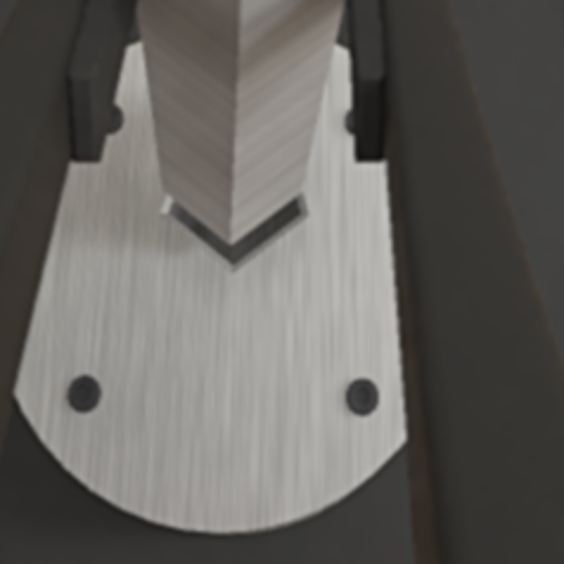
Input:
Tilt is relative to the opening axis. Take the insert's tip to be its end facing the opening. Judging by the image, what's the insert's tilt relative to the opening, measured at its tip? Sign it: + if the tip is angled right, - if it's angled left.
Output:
-3°
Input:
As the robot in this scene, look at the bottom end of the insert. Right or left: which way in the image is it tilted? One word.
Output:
left
